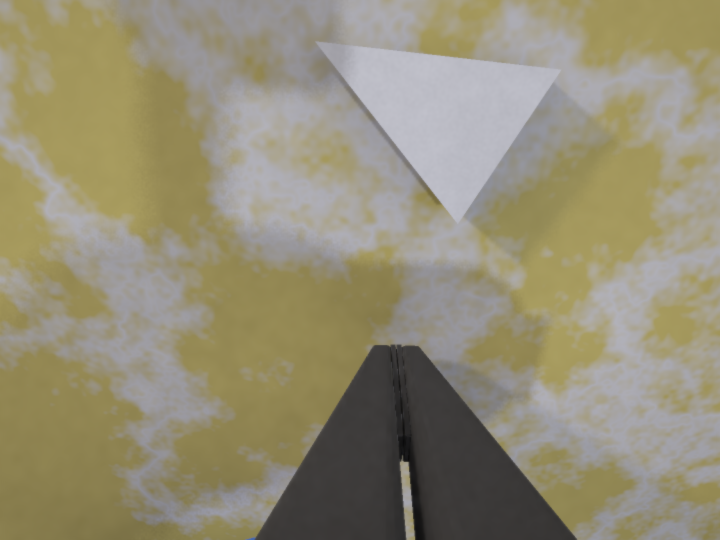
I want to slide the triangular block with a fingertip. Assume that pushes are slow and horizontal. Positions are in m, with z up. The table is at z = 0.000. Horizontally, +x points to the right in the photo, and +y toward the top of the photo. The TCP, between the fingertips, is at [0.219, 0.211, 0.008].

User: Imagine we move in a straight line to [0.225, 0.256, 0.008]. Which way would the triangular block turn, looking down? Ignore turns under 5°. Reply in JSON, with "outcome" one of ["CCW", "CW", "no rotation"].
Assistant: {"outcome": "CCW"}
